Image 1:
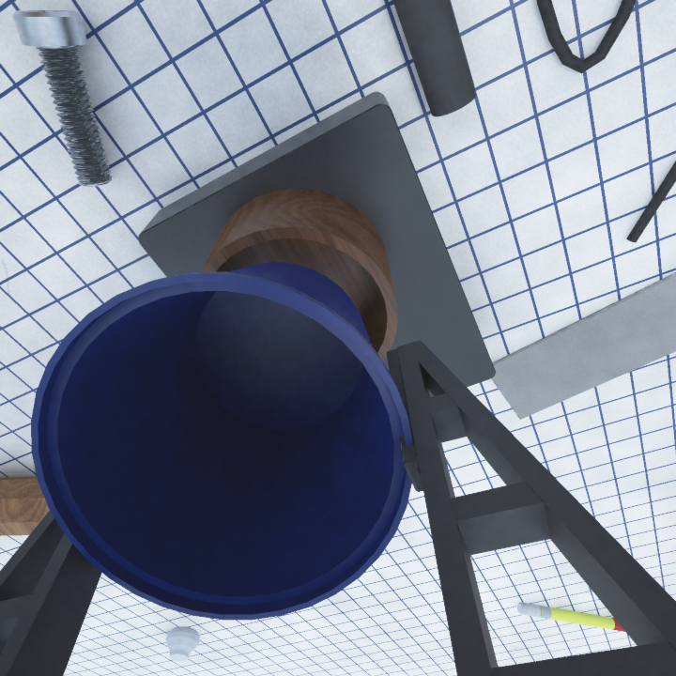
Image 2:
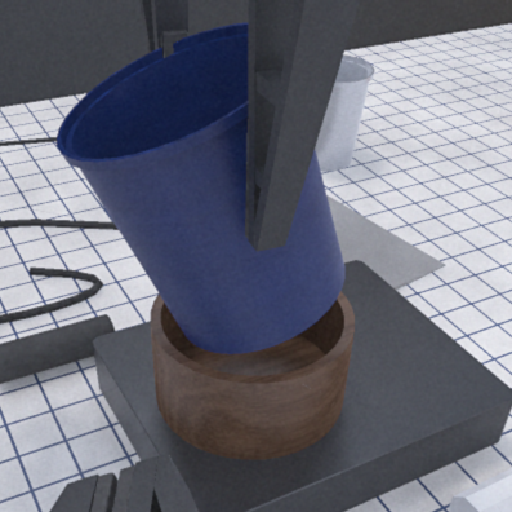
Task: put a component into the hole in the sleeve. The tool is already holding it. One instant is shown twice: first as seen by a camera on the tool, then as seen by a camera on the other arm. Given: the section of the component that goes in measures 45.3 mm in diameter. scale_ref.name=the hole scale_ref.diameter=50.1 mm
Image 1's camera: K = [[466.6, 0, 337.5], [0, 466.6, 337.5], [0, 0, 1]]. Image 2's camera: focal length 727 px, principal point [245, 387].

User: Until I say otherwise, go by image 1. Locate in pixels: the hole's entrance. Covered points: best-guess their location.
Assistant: [295, 323]
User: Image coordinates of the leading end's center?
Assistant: [280, 350]
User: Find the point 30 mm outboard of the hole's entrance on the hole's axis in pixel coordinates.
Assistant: [285, 401]
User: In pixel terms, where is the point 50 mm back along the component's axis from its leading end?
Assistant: [232, 443]
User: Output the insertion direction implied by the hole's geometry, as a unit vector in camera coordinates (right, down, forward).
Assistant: [0.00, -0.59, 0.81]
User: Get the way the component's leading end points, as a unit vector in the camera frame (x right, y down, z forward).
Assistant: [0.03, -0.26, 0.97]
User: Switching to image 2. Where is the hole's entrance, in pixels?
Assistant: [252, 314]
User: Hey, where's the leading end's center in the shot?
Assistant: [260, 291]
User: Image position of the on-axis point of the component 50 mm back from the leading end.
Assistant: [184, 115]
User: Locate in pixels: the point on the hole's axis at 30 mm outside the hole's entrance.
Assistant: [256, 215]
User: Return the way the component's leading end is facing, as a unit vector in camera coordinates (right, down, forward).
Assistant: [0.34, 0.66, 0.67]
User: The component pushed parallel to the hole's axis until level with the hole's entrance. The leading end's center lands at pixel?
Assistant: [258, 321]
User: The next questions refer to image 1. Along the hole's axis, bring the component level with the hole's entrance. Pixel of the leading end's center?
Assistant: [283, 328]
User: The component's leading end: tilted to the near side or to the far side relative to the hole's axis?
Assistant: Far side
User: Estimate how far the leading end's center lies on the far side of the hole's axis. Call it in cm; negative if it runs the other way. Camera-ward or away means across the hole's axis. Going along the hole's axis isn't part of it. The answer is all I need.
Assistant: 0.2
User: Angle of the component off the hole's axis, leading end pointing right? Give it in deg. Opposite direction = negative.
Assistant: 5.2
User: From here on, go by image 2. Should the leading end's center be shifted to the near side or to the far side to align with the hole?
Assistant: Far side
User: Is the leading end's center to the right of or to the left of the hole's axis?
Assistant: Right
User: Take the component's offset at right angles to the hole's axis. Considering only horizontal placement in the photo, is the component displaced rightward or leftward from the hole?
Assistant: It's displaced rightward.
